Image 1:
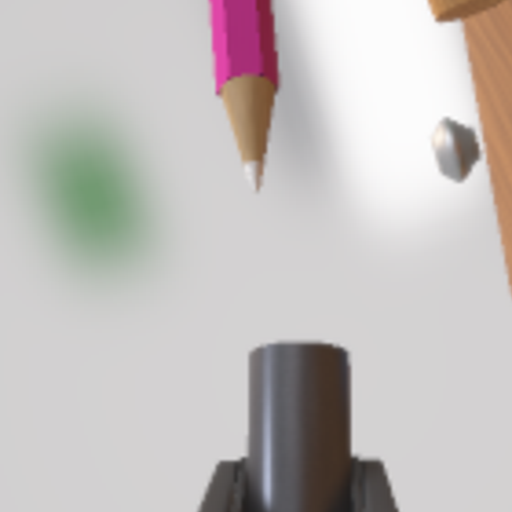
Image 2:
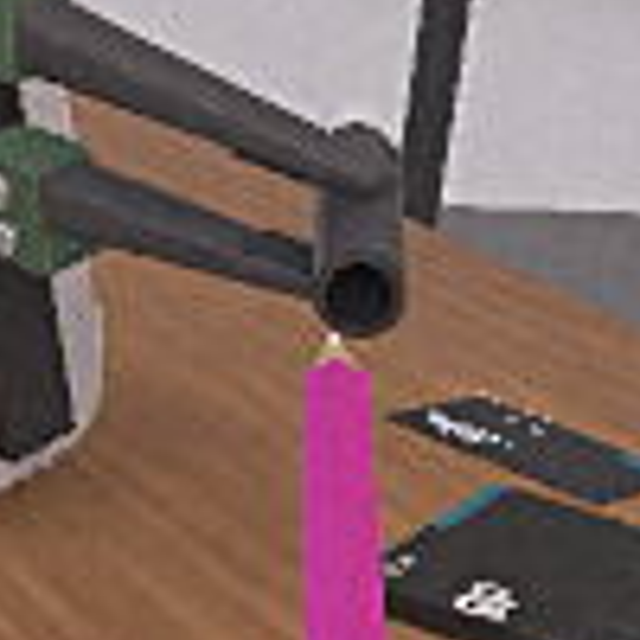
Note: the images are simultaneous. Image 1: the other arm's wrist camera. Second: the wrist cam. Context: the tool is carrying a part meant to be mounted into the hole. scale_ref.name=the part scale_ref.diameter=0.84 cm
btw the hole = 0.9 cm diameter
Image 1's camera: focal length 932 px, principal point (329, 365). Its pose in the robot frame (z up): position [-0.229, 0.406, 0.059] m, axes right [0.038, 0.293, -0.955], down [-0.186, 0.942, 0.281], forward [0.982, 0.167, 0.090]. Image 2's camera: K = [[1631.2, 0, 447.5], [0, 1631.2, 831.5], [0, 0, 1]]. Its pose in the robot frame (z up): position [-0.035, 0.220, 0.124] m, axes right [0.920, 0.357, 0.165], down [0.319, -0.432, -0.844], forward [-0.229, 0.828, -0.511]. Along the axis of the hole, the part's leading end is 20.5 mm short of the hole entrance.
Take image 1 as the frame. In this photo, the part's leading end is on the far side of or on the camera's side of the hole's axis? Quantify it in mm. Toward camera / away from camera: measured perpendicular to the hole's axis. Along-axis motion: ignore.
2.9 mm to the camera's side
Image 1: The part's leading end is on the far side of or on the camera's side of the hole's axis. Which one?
Camera's side
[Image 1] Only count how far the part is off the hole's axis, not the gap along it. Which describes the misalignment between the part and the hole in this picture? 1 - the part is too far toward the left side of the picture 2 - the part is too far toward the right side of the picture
1
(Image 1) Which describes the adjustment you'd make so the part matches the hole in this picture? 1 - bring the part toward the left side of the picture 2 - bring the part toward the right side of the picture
2
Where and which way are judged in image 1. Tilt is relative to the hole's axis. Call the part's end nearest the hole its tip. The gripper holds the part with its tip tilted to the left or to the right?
The tip is tilted to the right.
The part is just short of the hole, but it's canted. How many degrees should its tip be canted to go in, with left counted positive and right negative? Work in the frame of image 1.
+5°
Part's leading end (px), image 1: (256, 191)
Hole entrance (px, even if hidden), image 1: (299, 355)
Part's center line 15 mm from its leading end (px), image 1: (247, 87)
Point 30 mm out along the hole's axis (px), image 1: (298, 135)
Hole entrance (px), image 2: (360, 295)
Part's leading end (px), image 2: (334, 338)
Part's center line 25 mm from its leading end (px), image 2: (337, 436)
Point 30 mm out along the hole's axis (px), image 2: (362, 419)
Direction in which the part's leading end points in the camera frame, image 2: [-0.07, -0.65, 0.76]
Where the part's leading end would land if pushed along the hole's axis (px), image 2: (334, 257)
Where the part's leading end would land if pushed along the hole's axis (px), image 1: (254, 349)
